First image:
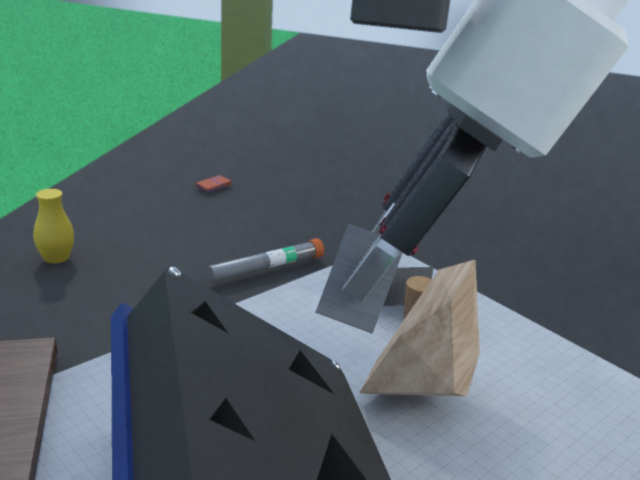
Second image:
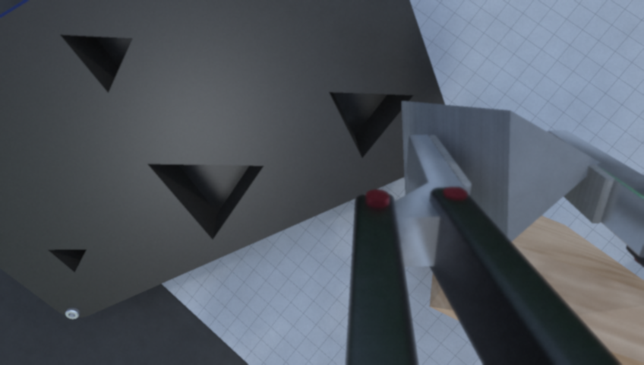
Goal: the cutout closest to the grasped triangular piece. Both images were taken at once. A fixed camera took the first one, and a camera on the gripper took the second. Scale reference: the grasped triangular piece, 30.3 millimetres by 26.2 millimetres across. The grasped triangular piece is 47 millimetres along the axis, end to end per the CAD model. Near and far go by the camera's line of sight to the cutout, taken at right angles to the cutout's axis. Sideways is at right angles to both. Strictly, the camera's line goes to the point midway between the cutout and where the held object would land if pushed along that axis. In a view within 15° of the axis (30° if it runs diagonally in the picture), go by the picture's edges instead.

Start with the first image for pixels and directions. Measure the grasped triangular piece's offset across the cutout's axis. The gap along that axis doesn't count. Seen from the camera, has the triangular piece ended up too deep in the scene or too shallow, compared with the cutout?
Too deep
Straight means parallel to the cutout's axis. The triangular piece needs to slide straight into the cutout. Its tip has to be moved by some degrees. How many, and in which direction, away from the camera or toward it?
10 degrees, away from the camera.
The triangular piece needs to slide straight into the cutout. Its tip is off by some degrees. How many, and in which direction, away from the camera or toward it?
10 degrees, toward the camera.
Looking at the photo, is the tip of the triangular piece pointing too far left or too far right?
It's pointing too far right.
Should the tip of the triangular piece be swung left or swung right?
It should be swung left.
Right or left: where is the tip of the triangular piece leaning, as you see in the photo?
right
